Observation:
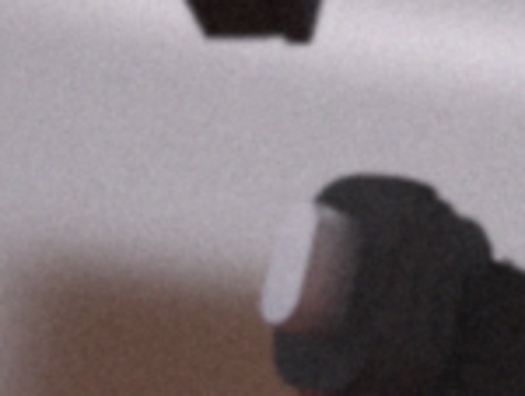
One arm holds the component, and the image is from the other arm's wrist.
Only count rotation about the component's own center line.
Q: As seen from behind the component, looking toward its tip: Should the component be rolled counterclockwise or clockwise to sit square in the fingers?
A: counterclockwise
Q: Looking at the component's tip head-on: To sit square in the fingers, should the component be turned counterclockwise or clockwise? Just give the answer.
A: clockwise
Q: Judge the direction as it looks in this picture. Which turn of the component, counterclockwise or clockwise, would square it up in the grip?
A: clockwise
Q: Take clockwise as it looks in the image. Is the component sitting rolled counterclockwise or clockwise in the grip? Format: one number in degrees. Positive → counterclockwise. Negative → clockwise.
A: 16.9
